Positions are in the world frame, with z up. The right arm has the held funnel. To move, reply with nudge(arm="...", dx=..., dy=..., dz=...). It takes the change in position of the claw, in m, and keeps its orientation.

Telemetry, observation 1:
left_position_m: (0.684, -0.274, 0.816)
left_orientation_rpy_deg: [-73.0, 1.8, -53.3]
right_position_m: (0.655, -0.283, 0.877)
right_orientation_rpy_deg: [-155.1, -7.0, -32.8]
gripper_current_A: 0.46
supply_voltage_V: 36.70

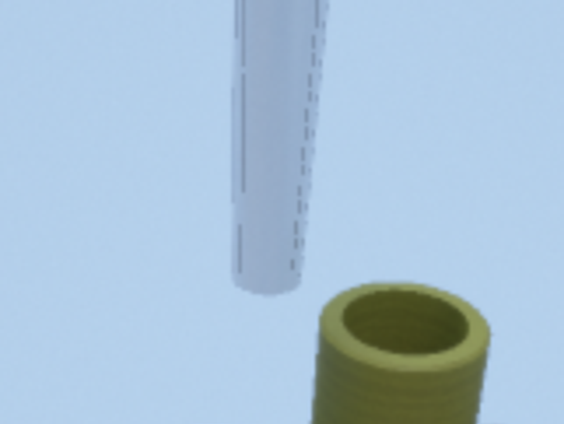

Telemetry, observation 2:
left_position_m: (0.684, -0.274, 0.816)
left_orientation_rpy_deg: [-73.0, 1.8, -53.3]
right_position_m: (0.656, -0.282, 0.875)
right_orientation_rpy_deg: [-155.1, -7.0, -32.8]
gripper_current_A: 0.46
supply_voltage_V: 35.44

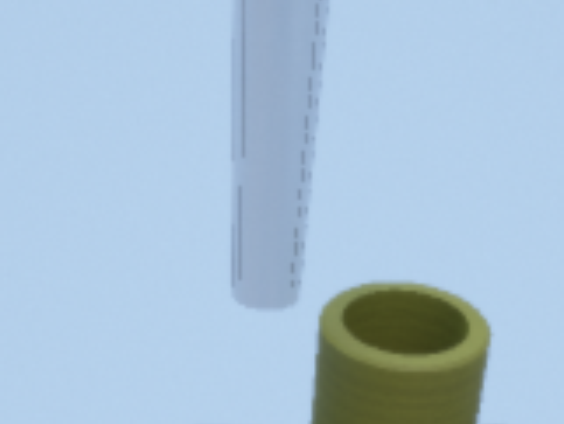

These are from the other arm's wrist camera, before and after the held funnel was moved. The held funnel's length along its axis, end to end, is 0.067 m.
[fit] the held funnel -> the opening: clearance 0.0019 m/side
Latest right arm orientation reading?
[-155.1, -7.0, -32.8]
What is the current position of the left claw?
(0.684, -0.274, 0.816)
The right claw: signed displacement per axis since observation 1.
(0.001, 0.001, -0.002)
